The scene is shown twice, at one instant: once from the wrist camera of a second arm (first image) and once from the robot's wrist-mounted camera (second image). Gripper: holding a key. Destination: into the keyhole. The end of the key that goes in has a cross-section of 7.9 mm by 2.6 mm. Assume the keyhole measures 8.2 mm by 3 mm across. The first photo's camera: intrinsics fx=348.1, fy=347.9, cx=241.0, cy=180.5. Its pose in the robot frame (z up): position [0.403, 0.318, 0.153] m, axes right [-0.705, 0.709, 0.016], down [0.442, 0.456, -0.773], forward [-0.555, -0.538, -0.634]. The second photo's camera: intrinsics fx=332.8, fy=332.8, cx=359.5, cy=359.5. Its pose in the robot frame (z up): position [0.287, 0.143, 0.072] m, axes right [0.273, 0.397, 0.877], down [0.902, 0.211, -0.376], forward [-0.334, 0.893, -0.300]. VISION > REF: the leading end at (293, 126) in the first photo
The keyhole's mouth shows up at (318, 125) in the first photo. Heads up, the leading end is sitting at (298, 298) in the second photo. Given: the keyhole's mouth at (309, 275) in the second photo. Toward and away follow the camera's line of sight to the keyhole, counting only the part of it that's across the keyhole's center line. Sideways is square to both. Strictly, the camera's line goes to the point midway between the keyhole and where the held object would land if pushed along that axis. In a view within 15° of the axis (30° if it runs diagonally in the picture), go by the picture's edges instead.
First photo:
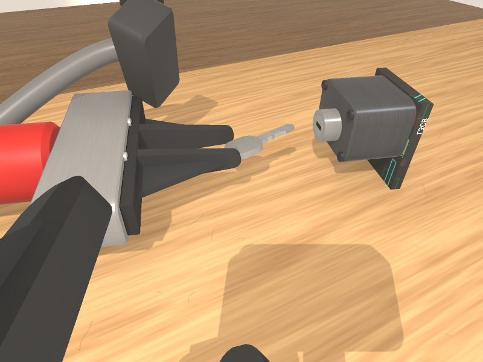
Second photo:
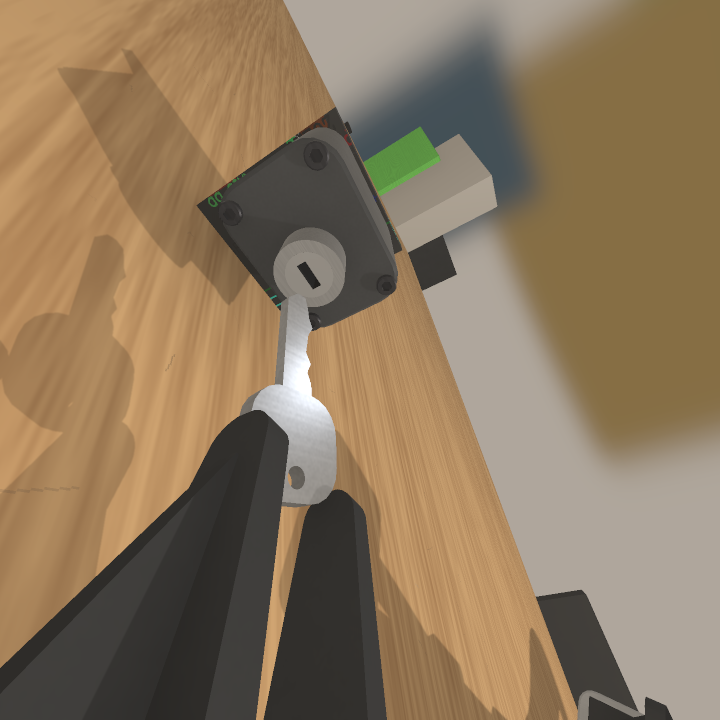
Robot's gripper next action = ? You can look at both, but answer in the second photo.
Tilt the key's tail end 10.5 degrees left and 17.9 degrees closer to the camera, pivoting on its leading end. Twist it 11.1 degrees clockwise, as seen from its tail end. Shift the key 1.0 mm right and 1.1 mm farther from the camera. Then push it straight in.

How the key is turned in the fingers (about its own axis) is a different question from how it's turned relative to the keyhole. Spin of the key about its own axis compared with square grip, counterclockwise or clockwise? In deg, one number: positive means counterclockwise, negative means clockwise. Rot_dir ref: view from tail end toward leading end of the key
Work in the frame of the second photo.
+11.2
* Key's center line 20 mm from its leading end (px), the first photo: (266, 137)
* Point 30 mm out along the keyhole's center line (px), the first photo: (273, 129)
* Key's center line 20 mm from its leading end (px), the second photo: (294, 368)
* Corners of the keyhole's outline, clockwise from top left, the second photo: (296, 266), (305, 261), (321, 285), (312, 289)
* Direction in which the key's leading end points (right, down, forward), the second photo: [-0.06, -0.85, 0.52]
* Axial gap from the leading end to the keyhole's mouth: 16.5 mm
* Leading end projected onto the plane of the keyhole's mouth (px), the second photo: (306, 271)
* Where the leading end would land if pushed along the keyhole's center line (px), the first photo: (317, 124)

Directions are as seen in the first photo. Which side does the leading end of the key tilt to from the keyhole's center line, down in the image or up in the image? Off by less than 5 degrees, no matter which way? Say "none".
Up

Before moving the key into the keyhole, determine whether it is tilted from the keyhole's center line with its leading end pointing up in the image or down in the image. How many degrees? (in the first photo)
15.7 degrees up
